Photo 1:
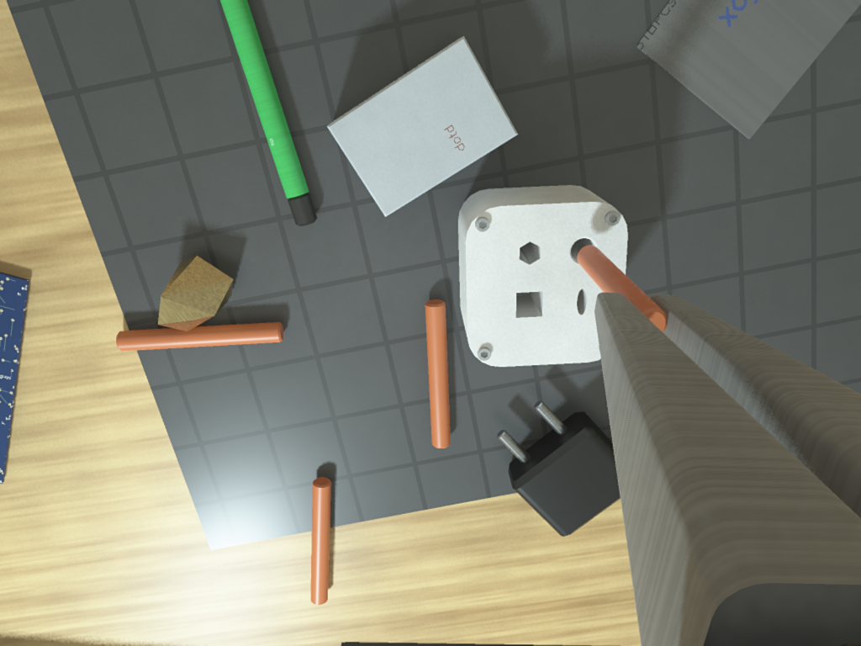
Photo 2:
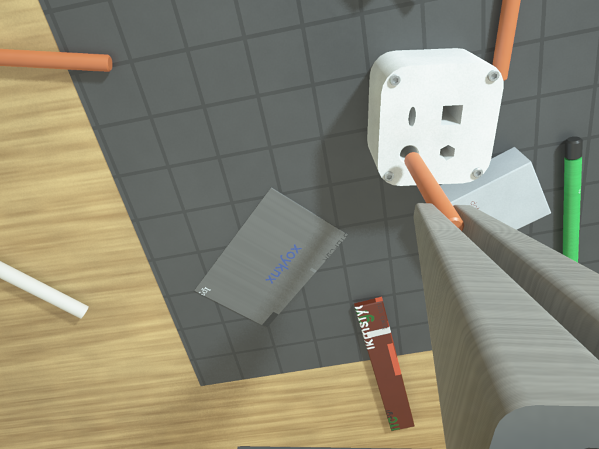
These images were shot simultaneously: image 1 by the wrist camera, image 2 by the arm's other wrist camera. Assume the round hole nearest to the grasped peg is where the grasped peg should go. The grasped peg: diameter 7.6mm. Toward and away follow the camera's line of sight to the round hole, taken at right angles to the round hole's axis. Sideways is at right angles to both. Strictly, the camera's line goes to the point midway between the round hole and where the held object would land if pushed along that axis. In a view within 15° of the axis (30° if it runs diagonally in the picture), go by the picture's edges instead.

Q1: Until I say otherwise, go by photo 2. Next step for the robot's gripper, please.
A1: It's lined up and straight, so push it straight in.
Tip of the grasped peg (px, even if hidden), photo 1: [588, 256]
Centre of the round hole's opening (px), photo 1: [583, 250]
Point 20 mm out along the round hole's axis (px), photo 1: [599, 267]
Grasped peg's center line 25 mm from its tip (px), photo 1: [610, 279]
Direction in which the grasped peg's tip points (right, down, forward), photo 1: [-0.03, -0.35, 0.94]
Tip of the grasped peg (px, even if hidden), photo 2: [412, 159]
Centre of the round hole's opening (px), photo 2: [409, 154]
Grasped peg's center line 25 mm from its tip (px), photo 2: [426, 183]
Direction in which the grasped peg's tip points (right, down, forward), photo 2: [-0.03, -0.50, 0.87]
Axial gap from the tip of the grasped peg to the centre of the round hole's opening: 6.6 mm
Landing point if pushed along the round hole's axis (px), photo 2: [409, 154]
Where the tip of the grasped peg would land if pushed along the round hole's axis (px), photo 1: [583, 251]
